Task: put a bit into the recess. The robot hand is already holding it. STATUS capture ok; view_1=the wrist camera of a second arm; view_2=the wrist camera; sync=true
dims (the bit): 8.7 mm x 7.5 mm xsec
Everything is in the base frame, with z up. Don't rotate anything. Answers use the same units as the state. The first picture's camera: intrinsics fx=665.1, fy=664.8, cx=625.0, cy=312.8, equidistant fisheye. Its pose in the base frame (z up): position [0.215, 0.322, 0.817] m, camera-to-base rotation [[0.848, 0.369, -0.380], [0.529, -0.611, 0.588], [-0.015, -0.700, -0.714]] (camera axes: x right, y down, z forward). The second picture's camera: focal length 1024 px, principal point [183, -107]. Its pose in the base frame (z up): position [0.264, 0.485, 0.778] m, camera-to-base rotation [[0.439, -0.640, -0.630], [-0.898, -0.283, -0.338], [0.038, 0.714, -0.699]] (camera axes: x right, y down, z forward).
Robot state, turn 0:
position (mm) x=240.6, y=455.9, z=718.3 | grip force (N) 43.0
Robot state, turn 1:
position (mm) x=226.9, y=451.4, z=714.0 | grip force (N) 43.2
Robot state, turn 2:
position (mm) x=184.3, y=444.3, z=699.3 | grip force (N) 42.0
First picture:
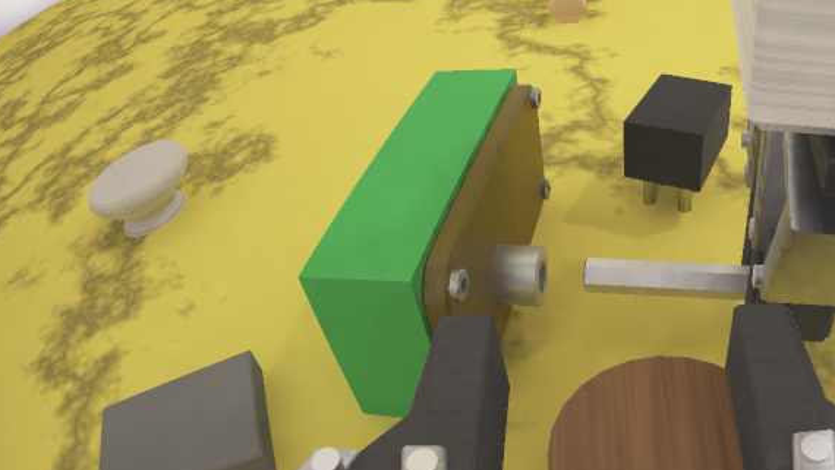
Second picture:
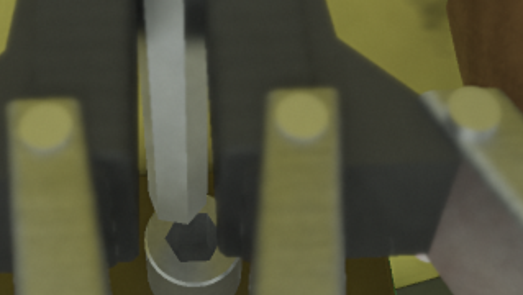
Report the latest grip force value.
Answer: 42.0 N

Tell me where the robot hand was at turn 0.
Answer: x=240.6, y=455.9, z=718.3
